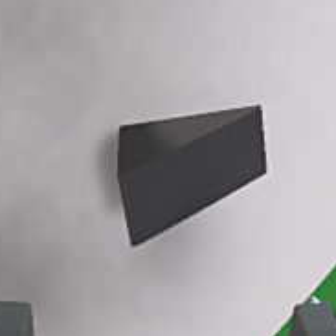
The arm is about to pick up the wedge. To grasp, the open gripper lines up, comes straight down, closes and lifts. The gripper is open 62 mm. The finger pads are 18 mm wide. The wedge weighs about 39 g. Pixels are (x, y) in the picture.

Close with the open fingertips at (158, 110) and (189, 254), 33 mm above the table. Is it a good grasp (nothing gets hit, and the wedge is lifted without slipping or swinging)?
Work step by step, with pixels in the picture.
Way in: clear.
The fingers overlap it by 6 mm from their tips.
Width at the pads: 30 mm
Once gripped, the pads press on it head-on.
Weight: about 39 g
Center of mass: (176, 168), 7 mm horizontally from the middle of where it's gripped
The pads can hold that.
Answer: Yes.
